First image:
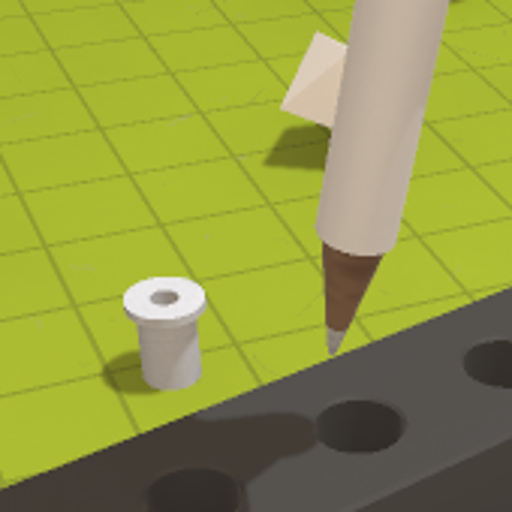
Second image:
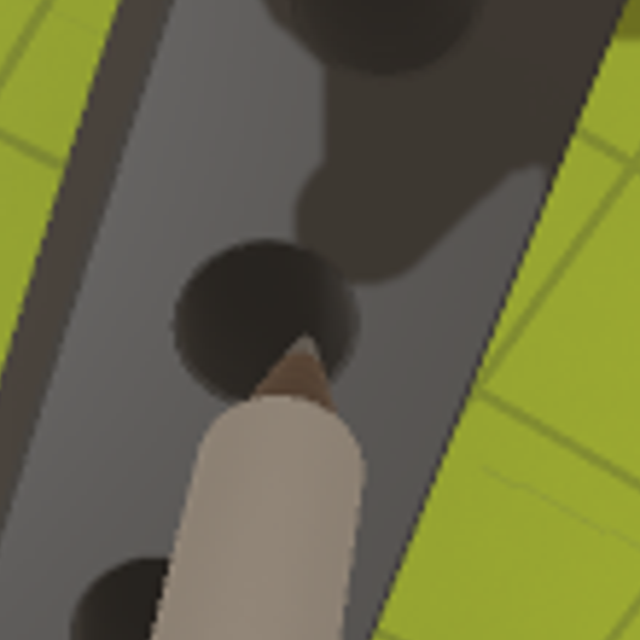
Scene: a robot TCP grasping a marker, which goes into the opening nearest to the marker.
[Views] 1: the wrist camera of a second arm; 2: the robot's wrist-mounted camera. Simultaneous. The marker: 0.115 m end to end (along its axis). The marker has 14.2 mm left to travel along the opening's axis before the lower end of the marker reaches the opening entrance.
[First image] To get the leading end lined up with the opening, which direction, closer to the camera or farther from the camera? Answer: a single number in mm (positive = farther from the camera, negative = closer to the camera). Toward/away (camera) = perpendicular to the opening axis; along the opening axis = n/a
1.8
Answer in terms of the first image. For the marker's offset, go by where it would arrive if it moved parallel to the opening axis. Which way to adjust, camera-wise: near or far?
Far.
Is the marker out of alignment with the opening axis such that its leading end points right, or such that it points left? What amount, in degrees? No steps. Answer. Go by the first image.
Left, 10°
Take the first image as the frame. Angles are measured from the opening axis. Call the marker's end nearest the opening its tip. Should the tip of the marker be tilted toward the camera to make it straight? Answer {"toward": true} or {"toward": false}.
{"toward": true}
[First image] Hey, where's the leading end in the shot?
[331, 352]
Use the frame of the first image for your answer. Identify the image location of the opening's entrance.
[359, 423]
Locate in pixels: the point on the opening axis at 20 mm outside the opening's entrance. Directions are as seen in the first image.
[358, 312]
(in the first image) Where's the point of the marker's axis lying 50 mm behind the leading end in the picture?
[397, 27]
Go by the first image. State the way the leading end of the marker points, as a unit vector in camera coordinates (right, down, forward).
[-0.22, 0.74, 0.63]
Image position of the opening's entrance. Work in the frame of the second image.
[266, 325]
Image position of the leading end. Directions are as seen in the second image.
[306, 342]
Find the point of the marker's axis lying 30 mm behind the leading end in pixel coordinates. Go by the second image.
[266, 538]
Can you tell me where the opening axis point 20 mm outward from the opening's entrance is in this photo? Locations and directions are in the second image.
[284, 418]
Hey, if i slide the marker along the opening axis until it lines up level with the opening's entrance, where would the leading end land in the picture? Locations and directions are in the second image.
[292, 280]
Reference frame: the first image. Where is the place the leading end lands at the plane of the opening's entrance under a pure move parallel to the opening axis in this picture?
[333, 431]
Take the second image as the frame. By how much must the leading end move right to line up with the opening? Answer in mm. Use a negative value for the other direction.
-2.7
